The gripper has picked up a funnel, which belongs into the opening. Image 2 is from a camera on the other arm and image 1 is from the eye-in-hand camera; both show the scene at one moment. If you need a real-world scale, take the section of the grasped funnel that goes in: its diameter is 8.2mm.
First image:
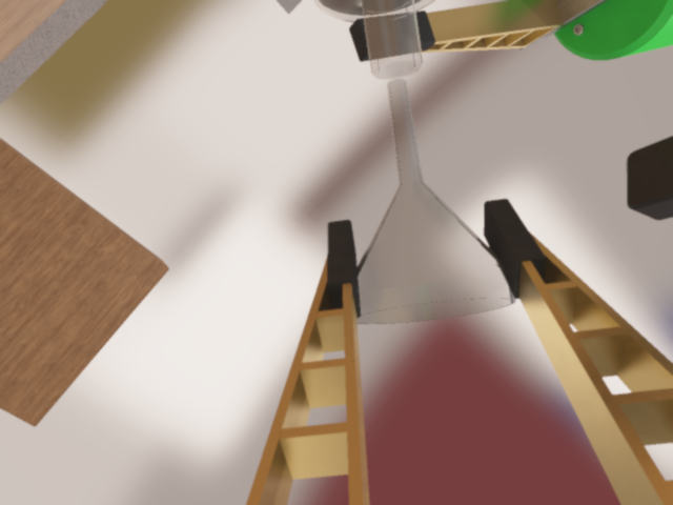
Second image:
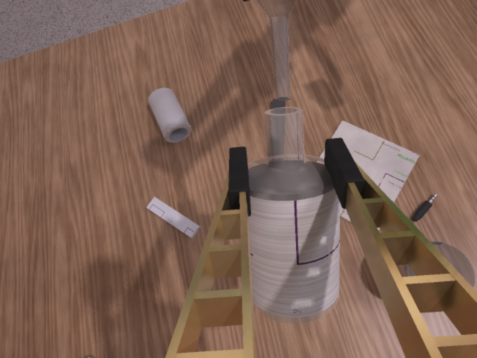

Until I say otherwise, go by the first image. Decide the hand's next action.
It's lined up and straight, so push it straight in.
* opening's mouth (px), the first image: [397, 69]
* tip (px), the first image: [396, 82]
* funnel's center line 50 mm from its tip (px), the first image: [417, 228]
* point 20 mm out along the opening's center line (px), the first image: [405, 126]
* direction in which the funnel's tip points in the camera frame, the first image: [-0.14, -0.99, 0.06]
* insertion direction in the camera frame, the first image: [-0.13, -0.99, 0.06]
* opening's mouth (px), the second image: [283, 110]
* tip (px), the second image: [283, 99]
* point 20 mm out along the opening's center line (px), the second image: [281, 65]
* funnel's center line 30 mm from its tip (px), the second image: [279, 29]
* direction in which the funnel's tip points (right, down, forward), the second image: [0.10, 0.92, 0.37]
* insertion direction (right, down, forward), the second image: [0.10, 0.93, 0.36]
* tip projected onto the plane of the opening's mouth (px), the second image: [283, 110]
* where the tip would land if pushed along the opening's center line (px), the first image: [394, 68]
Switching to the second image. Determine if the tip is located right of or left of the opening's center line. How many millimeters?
0 mm
